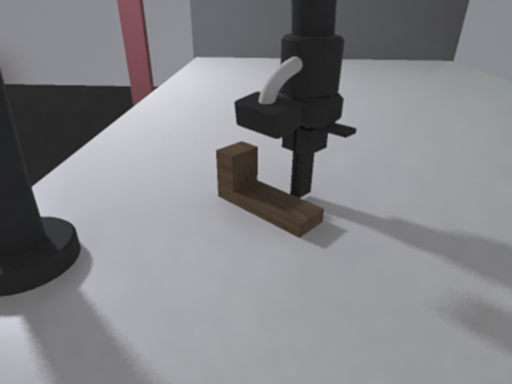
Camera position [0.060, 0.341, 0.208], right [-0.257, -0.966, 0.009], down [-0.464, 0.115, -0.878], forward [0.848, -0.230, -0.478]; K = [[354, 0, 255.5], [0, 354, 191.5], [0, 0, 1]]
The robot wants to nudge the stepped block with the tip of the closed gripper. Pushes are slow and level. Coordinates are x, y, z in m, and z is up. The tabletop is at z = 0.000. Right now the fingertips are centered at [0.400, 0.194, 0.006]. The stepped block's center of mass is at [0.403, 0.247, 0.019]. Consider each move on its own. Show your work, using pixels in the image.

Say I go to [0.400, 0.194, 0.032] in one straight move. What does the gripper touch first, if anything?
Path of the gripper's tip: [300, 194] to [302, 174]
Height above the table: 0.006 m to 0.032 m
Nothing is in the way.
Answer: Nothing

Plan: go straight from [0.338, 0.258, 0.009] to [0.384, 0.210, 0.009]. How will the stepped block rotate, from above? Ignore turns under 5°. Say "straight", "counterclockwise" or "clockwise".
Center of mass: [256, 188]
Path: [262, 228] to [292, 200]
Looking along the push, its line passes 0.039 m right of the center of mass.
Pushing on the right turns it counterclockwise.
Answer: counterclockwise

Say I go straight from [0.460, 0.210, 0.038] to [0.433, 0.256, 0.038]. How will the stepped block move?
Center of mass: [256, 188]
Path: [272, 151] to [243, 163]
Looking along the push, its line passes 0.030 m right of the center of mass.
Pushing on the right turns it counterclockwise.
Answer: It slides, and turns counterclockwise by about 15° (seen from above).

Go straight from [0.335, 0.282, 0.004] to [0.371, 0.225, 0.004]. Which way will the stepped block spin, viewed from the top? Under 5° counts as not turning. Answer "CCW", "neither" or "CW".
Center of mass: [256, 188]
Path: [239, 237] to [283, 211]
Looking along the push, its line passes 0.039 m right of the center of mass.
Pushing on the right turns it counterclockwise.
Answer: CCW

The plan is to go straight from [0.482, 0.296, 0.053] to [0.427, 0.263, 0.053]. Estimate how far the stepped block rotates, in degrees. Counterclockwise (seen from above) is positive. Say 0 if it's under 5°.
Center of mass: [256, 188]
Path: [202, 140] to [238, 153]
The line of the push goes through the center of mass.
That leaves almost no lever to turn it.
Answer: 0

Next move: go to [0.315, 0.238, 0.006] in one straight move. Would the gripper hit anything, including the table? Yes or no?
Path of the gripper's tip: [300, 194] to [289, 241]
Height above the table: 0.006 m to 0.006 m
After 0.015 m, a finger hits the stepped block at [297, 197].
Answer: Yes
